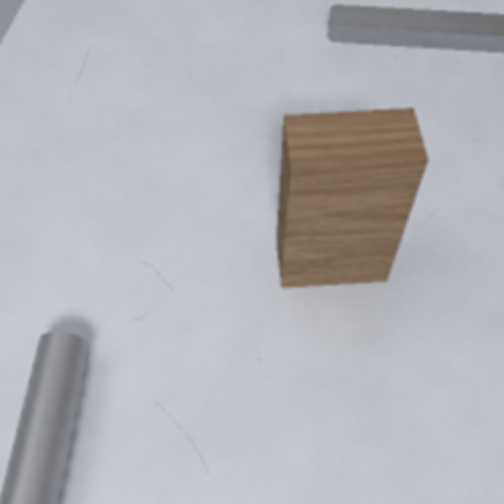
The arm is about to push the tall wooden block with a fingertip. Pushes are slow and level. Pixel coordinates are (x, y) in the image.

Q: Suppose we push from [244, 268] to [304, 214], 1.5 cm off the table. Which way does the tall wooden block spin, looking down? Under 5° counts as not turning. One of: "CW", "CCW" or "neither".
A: CW
